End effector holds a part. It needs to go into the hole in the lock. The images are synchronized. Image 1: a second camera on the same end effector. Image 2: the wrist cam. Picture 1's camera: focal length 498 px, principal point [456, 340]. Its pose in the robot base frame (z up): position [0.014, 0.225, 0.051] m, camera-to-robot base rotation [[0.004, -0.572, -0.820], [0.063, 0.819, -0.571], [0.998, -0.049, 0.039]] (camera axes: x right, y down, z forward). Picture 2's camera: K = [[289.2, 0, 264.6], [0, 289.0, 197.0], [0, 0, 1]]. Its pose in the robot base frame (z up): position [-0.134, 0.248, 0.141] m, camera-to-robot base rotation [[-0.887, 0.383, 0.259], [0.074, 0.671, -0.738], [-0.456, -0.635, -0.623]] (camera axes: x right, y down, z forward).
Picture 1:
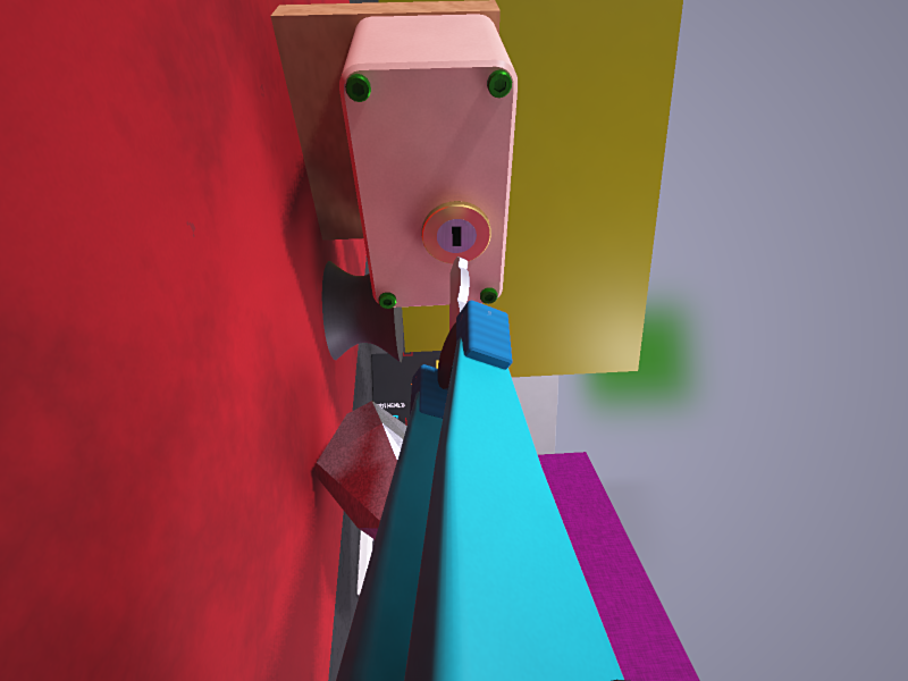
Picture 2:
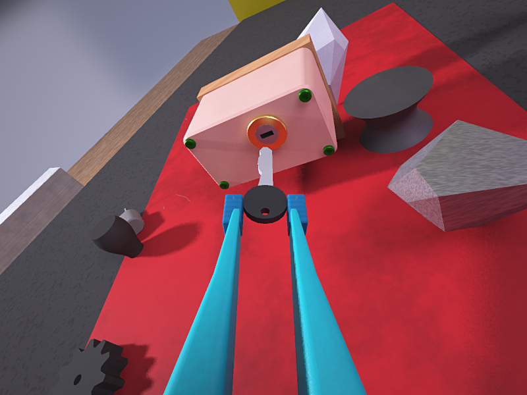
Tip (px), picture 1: [459, 260]
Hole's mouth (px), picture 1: [456, 236]
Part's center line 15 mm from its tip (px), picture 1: [459, 292]
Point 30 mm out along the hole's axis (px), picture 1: [462, 292]
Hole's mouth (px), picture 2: [266, 134]
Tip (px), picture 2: [265, 149]
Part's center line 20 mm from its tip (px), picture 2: [265, 174]
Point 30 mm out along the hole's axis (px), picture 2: [262, 168]
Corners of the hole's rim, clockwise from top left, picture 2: [259, 134], [271, 130], [274, 134], [262, 139]
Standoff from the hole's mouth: 13.7 mm
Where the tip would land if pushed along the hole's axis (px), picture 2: [267, 134]
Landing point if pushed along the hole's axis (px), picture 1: [456, 236]
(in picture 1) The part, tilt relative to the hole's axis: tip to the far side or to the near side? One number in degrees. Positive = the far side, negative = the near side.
-3
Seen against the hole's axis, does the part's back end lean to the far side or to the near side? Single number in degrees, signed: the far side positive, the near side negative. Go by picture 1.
3
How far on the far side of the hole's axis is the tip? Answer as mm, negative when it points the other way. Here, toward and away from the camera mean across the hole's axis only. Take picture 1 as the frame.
0.0
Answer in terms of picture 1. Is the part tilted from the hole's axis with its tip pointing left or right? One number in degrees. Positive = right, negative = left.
4
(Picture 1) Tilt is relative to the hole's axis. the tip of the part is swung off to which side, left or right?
right
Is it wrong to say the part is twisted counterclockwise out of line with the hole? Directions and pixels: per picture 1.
Yes
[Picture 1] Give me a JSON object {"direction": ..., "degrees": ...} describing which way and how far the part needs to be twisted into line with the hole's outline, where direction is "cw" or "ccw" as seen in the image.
{"direction": "ccw", "degrees": 27}
